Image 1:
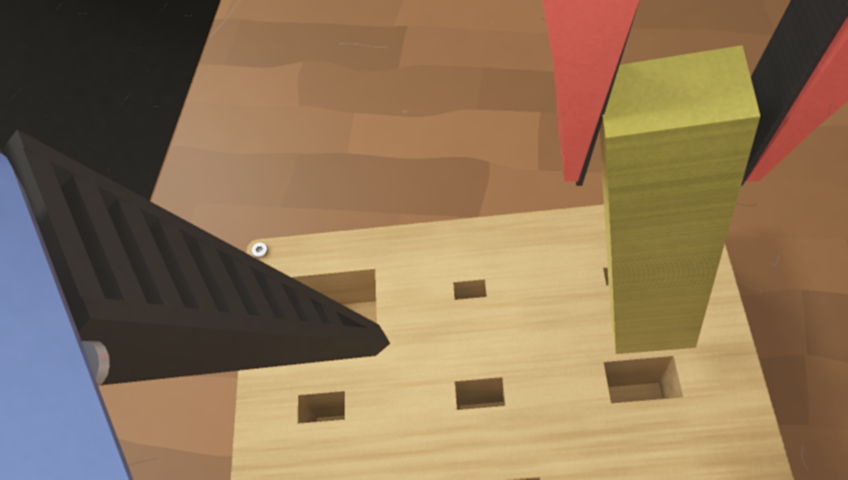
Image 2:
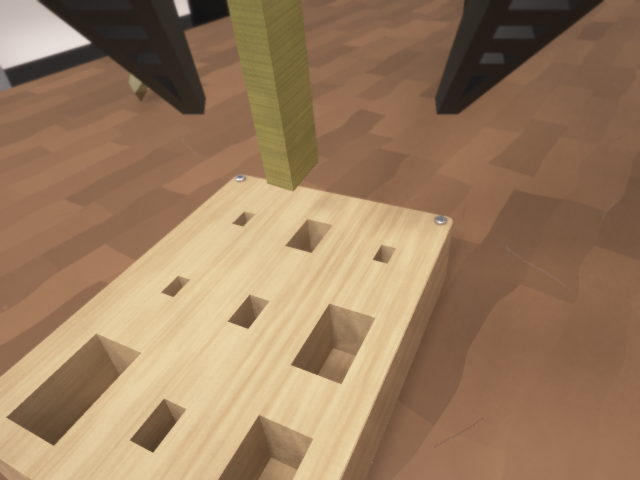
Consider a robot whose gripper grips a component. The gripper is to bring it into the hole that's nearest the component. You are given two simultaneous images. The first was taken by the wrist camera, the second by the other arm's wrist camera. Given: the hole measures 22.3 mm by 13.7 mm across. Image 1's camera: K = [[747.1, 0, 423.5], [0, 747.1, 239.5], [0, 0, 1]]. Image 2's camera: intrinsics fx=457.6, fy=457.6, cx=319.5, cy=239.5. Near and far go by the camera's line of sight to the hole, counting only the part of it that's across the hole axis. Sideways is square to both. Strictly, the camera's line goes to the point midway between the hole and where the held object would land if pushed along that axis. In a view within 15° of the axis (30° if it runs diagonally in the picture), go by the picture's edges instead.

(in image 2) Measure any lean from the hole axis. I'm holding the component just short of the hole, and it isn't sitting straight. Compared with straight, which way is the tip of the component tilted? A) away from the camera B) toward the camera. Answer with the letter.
A

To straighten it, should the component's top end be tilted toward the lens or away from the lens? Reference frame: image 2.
Away from the lens, 8 degrees.

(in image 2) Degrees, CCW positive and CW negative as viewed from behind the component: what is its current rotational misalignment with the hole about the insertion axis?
-3°

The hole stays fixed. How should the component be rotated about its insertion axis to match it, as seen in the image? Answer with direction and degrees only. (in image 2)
counterclockwise 3 degrees

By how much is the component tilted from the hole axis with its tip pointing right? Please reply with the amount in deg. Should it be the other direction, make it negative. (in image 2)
2
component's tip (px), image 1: (652, 329)
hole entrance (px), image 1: (642, 379)
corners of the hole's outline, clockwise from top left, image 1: (603, 362), (673, 355), (683, 397), (610, 403)
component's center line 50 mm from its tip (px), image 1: (658, 257)
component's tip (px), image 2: (293, 172)
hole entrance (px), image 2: (309, 235)
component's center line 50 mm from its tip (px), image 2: (274, 57)
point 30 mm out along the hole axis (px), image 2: (303, 179)
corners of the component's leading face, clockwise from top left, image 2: (293, 154), (318, 161), (293, 191), (267, 183)
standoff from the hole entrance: 34 mm
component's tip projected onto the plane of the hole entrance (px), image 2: (301, 235)
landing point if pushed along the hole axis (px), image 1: (634, 369)
